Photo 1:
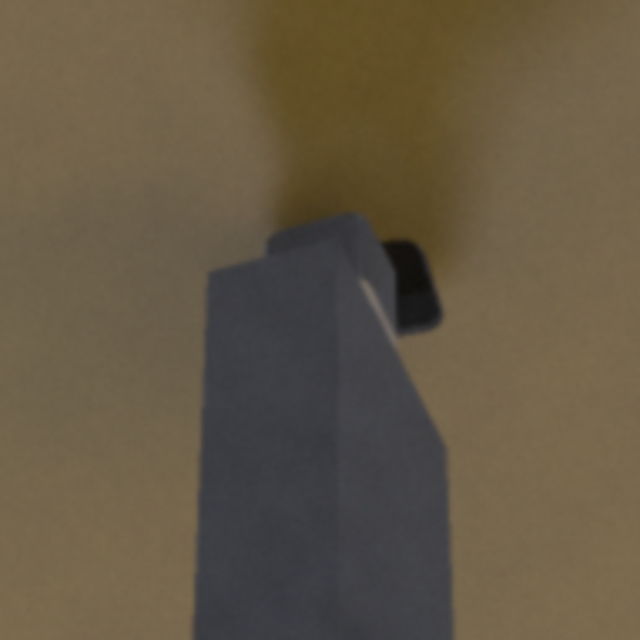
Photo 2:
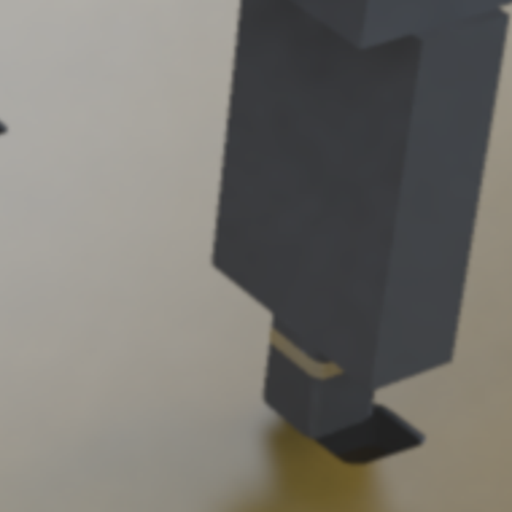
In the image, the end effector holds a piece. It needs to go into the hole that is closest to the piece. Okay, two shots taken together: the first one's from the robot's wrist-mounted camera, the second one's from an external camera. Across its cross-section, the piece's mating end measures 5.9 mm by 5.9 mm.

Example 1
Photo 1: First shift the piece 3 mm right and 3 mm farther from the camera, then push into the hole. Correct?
Not yet. Swing the piece's tail end 4° left and 6° closer to the camera, pivoting on its tip. Twist it 5° clockwise, as seen from its tail end. Then make that move, and push it straight in.
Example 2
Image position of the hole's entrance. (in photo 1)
[374, 292]
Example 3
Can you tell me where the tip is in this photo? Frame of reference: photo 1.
[330, 256]
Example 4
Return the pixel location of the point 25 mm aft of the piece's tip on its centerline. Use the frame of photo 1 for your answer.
[331, 625]
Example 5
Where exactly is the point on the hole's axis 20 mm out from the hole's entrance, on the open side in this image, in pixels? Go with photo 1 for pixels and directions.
[356, 547]
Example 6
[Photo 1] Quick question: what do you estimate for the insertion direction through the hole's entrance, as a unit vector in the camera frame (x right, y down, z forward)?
[0.05, -0.59, 0.81]
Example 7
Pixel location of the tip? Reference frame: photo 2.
[316, 407]
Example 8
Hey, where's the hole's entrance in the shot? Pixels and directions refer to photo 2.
[364, 433]
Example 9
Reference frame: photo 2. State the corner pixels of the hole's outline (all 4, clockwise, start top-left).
[300, 426], [375, 402], [428, 440], [352, 466]
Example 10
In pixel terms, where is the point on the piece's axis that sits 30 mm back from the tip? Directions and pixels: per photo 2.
[370, 19]
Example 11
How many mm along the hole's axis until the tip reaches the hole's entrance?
1 mm
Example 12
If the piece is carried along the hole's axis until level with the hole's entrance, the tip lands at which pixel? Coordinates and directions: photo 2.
[316, 417]
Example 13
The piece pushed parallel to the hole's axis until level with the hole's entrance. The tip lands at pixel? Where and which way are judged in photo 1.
[331, 247]
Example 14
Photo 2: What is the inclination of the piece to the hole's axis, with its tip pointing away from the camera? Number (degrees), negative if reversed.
5
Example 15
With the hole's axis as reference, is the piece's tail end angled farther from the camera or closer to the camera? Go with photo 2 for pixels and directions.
Closer
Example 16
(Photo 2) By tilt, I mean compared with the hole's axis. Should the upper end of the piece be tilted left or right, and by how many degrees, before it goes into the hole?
Left, 5 degrees
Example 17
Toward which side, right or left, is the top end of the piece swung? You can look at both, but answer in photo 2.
right
